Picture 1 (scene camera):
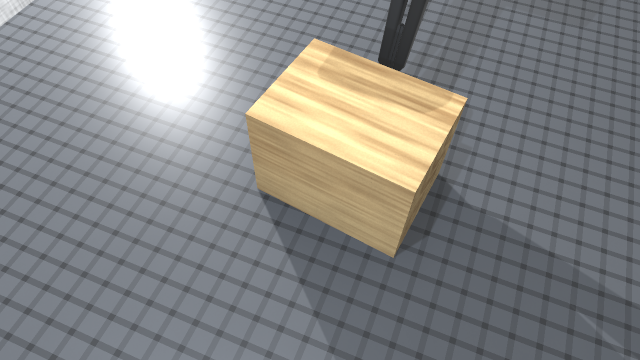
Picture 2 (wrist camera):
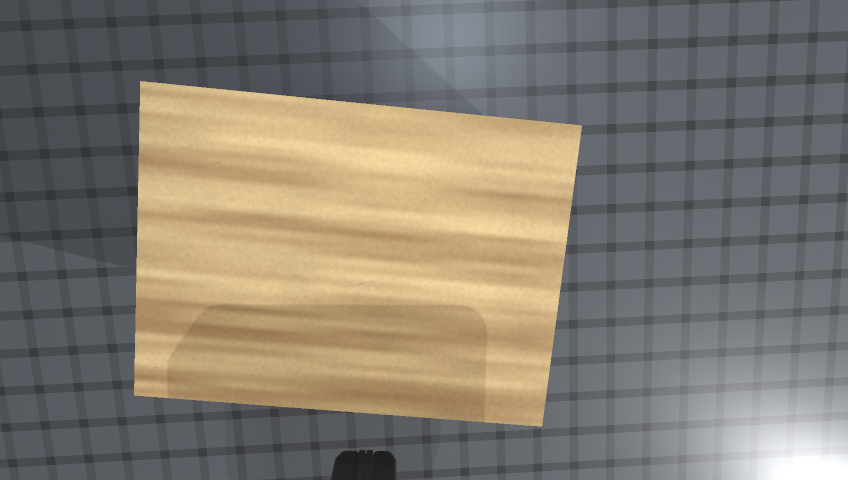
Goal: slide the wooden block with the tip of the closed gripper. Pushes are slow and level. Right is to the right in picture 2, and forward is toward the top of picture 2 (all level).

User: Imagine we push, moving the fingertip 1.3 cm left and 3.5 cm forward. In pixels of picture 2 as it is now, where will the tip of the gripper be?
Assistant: (308, 319)

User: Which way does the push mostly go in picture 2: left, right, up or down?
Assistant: up

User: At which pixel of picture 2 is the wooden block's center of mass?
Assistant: (366, 242)

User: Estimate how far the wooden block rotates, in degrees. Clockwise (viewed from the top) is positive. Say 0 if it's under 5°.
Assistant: 12

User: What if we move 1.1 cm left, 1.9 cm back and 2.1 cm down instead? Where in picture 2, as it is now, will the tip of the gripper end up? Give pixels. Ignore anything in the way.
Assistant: (336, 477)

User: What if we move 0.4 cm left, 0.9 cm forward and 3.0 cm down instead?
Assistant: (361, 373)

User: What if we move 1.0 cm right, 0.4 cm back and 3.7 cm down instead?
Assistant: (408, 403)

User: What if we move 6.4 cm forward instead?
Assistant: (362, 193)
